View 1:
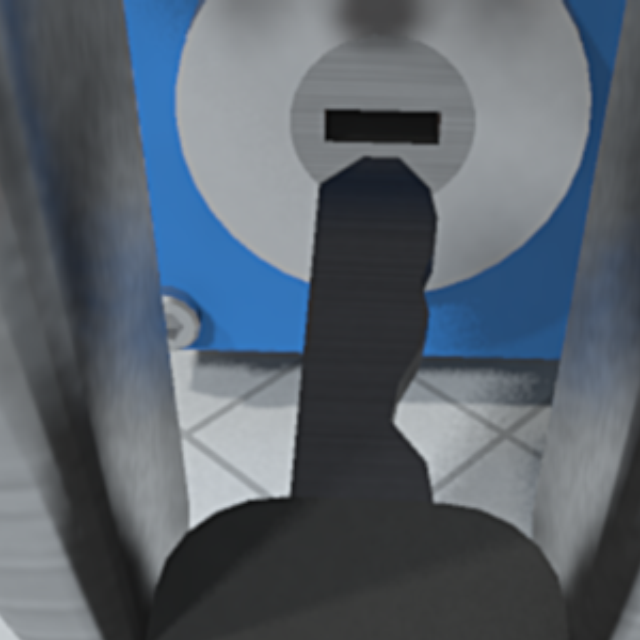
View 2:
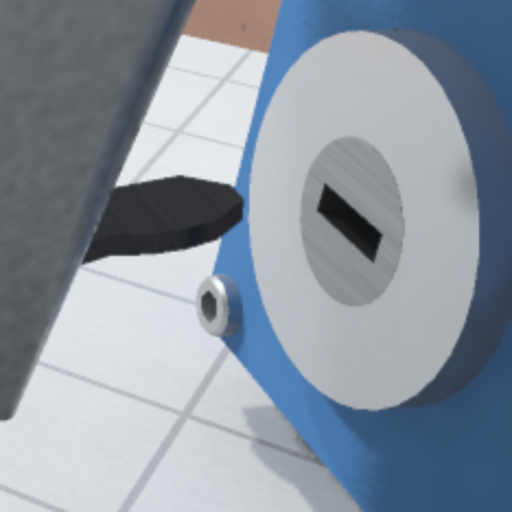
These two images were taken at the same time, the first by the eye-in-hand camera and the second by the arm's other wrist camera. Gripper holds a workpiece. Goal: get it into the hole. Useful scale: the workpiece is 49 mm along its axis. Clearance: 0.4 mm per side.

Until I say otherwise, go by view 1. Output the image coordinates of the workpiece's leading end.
x=381, y=168
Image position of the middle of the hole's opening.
x=382, y=126
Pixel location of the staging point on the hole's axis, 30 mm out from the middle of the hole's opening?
x=379, y=387
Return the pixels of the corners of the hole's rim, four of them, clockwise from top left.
x=324, y=108, x=441, y=111, x=439, y=144, x=324, y=141
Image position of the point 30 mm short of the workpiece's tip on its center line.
x=363, y=540
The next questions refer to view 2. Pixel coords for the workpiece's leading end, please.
x=236, y=202
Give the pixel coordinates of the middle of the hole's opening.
x=349, y=221
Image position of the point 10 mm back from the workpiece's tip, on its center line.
x=115, y=224
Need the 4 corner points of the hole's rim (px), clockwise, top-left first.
x=325, y=182, x=383, y=234, x=374, y=263, x=317, y=210
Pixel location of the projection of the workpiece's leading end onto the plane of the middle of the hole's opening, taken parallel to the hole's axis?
x=356, y=194
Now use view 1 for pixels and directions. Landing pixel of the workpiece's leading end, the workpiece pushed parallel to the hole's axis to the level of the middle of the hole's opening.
x=382, y=94
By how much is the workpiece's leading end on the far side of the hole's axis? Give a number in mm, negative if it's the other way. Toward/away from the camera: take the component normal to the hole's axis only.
-2.5
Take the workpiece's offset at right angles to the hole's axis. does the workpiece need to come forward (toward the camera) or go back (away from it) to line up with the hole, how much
back, 2.5 mm
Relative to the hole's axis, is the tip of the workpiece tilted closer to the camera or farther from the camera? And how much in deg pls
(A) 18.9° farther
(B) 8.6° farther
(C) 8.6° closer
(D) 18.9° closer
C
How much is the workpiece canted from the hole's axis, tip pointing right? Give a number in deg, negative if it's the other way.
1.3
